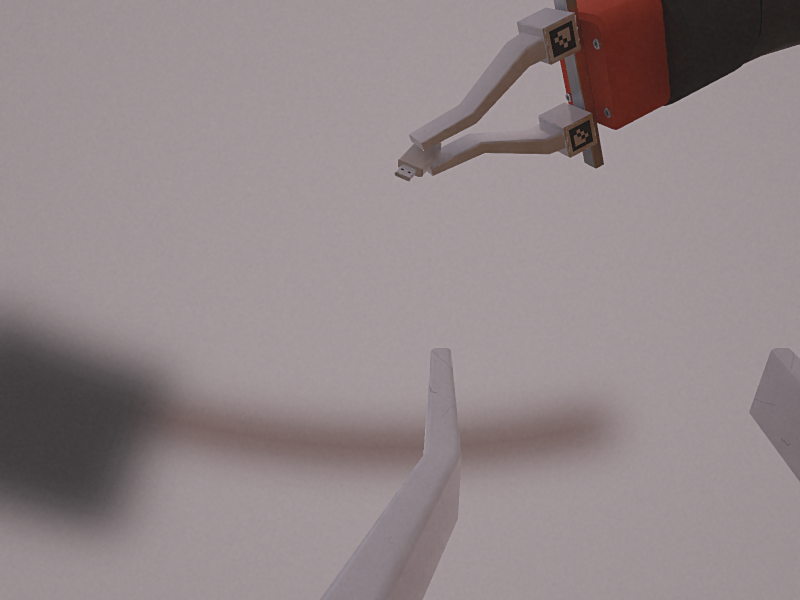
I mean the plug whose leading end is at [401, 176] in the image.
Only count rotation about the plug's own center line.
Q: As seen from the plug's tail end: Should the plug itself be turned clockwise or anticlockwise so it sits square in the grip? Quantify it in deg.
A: clockwise, 27°
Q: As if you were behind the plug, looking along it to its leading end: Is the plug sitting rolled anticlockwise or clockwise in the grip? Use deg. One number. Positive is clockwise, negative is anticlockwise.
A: -27
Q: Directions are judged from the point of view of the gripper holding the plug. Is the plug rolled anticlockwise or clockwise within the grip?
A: anticlockwise
